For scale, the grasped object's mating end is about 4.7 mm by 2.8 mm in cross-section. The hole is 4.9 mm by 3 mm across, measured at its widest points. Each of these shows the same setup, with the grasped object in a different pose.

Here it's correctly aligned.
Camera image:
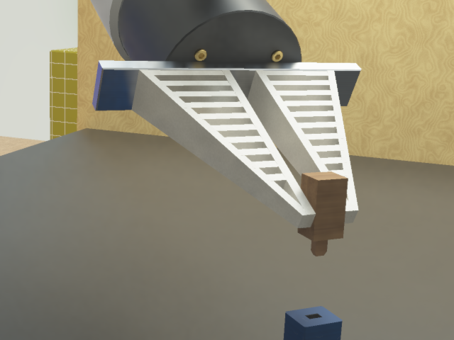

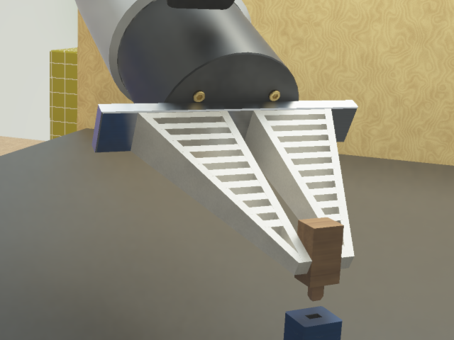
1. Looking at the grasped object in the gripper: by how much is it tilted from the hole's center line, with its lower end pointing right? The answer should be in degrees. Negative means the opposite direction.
0.3
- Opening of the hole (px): (313, 316)

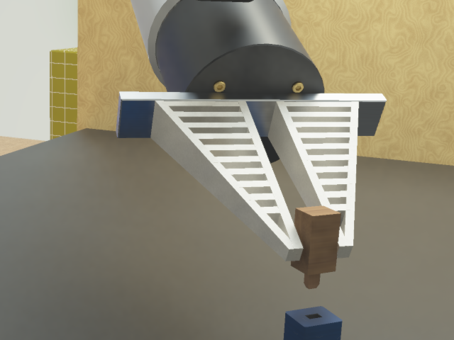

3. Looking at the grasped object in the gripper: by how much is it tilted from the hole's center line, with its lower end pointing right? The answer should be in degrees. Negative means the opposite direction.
-0.7
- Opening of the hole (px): (313, 316)

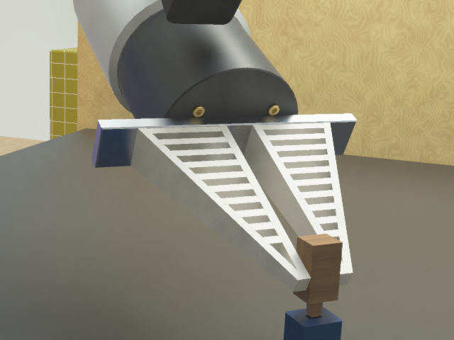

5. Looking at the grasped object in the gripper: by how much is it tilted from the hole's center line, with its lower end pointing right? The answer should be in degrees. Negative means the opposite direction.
-0.1
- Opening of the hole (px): (313, 316)

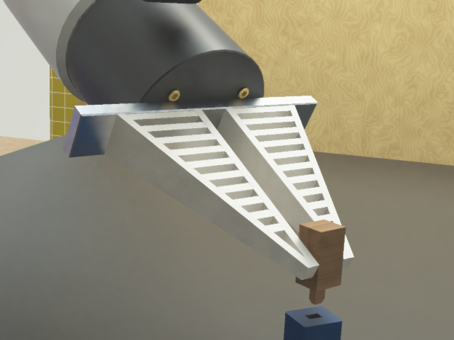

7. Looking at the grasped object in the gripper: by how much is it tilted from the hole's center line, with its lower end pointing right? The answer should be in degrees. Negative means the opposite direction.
0.0
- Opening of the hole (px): (313, 316)

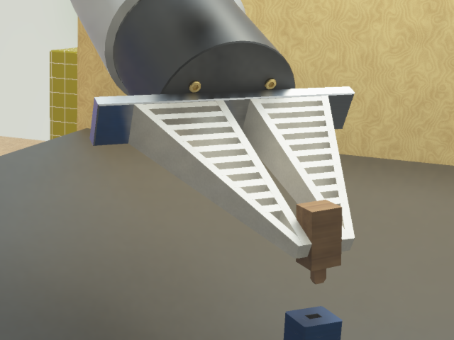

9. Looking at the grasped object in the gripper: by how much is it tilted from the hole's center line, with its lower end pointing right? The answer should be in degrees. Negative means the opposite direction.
3.6
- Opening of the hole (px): (313, 316)

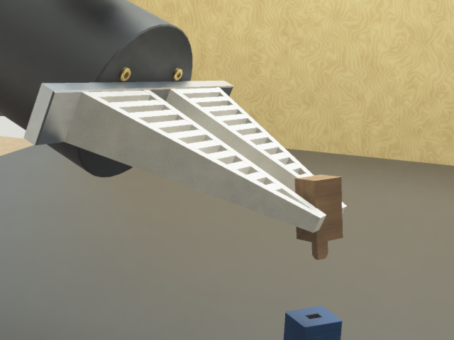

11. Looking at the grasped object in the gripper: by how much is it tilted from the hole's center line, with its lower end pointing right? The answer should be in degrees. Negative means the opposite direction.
6.0
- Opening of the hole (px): (313, 316)

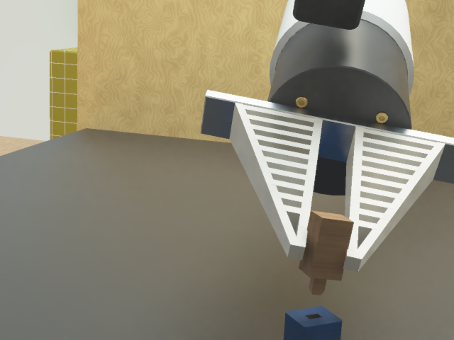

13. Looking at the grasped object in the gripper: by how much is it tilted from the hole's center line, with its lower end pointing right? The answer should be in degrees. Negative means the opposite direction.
-7.3
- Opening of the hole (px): (313, 316)
